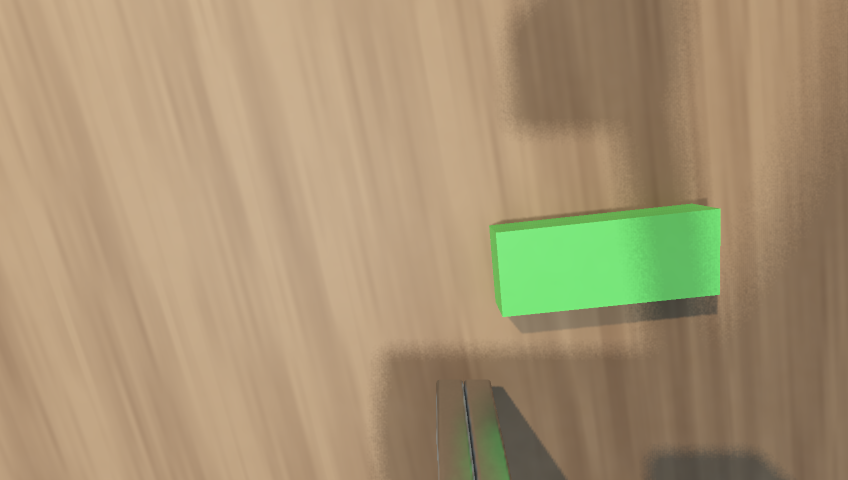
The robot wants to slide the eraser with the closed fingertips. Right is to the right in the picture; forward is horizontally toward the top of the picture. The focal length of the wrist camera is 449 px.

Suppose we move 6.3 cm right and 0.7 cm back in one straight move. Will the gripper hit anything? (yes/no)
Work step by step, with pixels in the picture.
Path of the gripper's tip: (462, 398) to (693, 423)
Height above the table: 0.6 cm to 0.6 cm
Nothing is in the way.
Answer: no

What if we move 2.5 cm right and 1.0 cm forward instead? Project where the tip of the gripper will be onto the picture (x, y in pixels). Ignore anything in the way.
(555, 364)

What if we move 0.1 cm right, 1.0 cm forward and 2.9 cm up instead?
(481, 427)
